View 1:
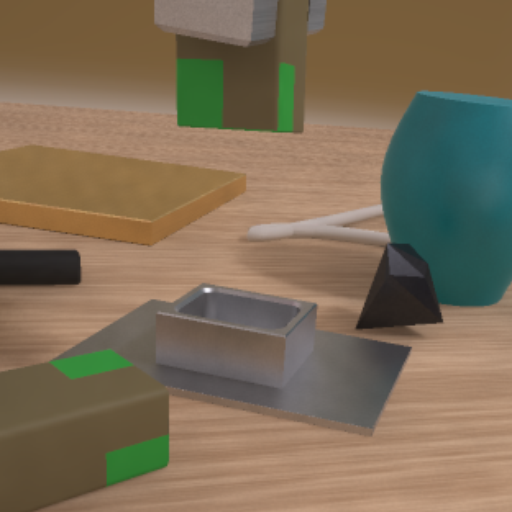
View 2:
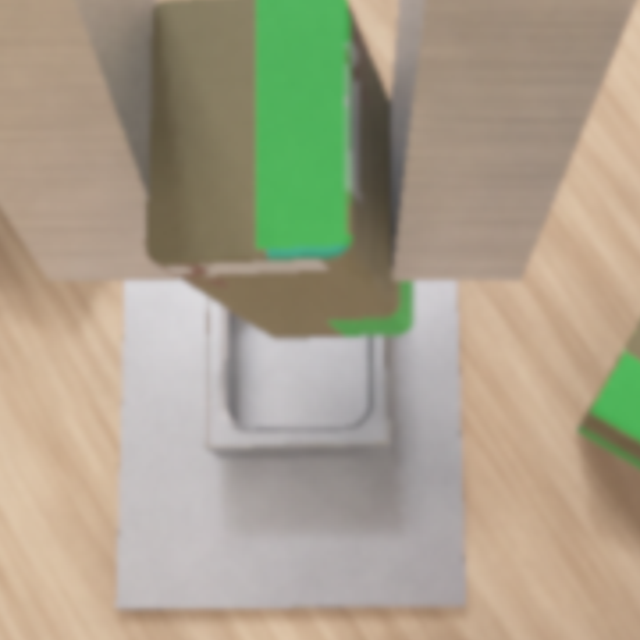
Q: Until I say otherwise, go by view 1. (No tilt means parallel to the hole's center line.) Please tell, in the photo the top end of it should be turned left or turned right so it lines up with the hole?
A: right
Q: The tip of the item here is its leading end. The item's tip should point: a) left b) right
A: a
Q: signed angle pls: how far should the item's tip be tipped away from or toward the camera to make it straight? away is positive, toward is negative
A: +6°
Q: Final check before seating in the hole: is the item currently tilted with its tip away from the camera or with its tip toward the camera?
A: It is tilted with its tip 6° toward the camera.
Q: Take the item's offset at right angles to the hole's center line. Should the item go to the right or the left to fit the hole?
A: It should go to the right.
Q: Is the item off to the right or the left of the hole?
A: It's off to the left.
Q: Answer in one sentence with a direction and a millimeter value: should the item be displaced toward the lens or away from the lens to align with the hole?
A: It should be displaced 10 mm away from the lens.
